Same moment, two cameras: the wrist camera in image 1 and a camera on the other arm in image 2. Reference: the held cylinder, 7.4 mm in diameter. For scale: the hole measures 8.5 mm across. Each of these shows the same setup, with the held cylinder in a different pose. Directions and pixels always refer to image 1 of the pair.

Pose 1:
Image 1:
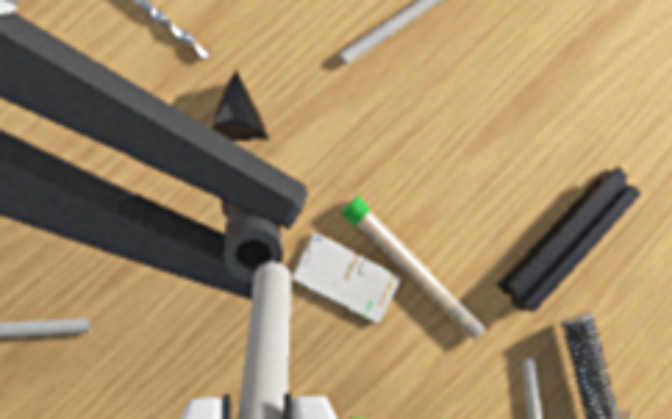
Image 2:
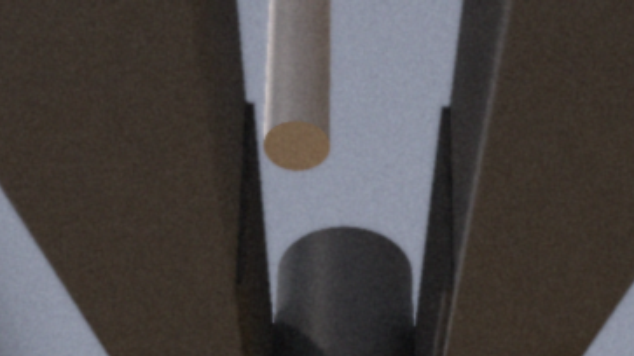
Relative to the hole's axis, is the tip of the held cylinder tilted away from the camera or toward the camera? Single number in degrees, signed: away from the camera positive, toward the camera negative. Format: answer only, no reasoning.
2
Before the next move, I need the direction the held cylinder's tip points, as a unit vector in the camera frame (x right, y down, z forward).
[0.05, -0.27, 0.96]

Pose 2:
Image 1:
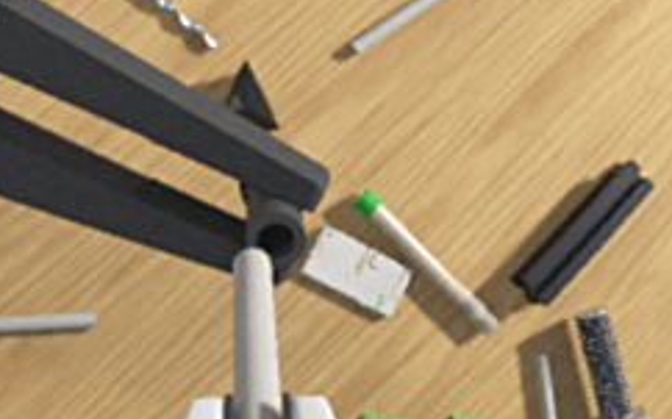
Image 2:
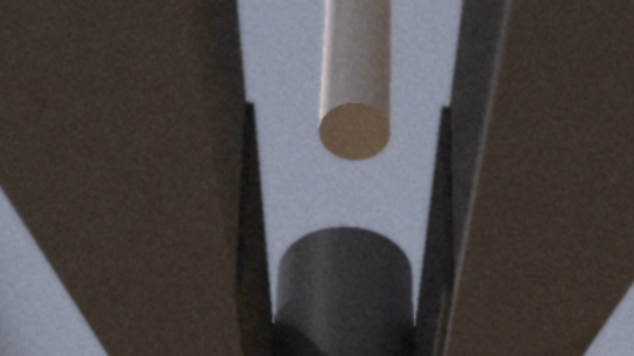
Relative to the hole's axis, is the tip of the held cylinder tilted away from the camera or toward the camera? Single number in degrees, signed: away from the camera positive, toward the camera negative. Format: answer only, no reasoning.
-1
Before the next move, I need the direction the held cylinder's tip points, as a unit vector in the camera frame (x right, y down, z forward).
[-0.02, -0.32, 0.95]

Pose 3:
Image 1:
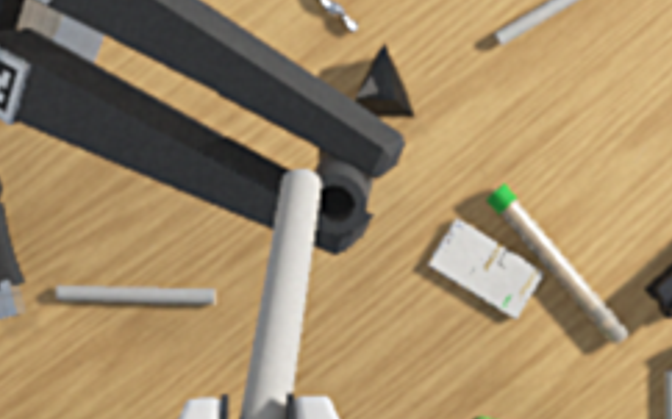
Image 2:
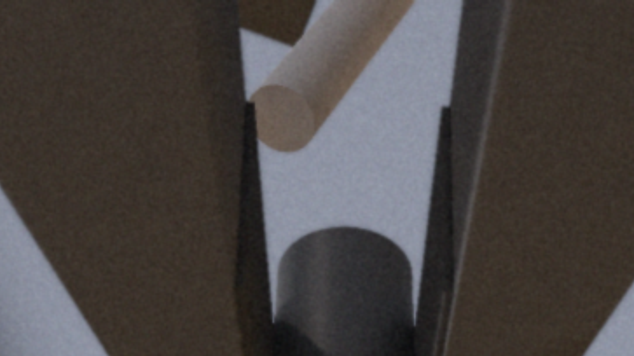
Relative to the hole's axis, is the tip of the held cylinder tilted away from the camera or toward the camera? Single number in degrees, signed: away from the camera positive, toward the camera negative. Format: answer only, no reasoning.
-19
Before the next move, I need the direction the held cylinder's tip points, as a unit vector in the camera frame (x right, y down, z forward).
[0.14, -0.62, 0.77]

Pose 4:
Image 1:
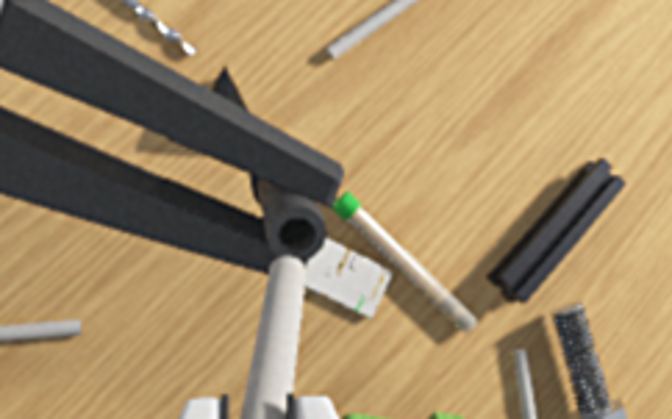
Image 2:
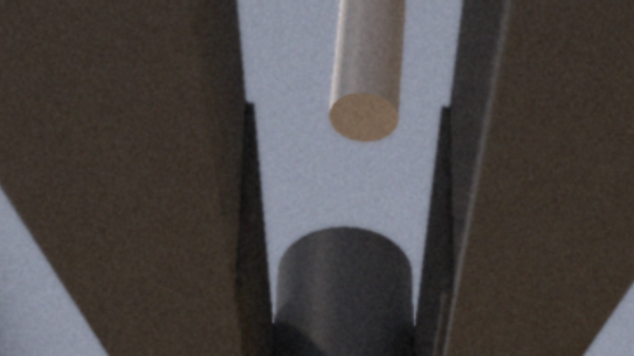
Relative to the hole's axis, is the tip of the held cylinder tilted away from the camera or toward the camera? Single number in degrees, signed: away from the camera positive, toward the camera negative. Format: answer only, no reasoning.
2
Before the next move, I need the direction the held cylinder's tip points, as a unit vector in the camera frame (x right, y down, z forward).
[0.10, -0.29, 0.95]
